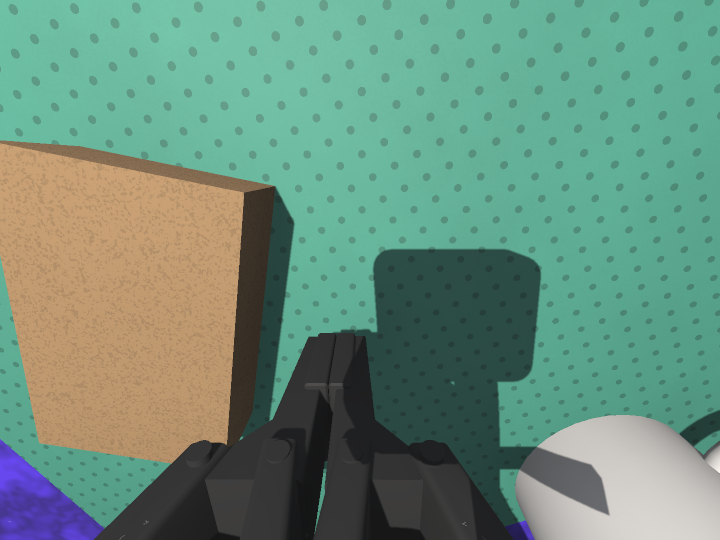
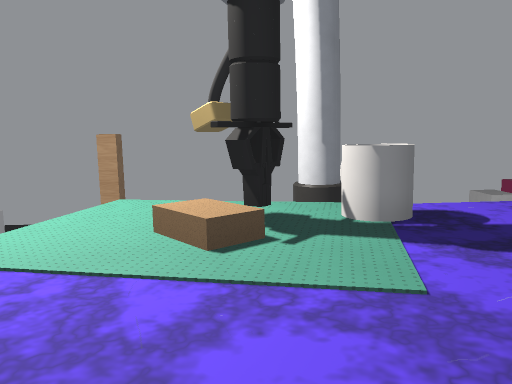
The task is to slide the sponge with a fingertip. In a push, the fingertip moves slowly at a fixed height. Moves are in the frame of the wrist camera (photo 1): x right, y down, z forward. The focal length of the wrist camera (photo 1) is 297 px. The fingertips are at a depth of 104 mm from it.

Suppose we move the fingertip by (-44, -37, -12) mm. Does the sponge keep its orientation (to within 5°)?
No.
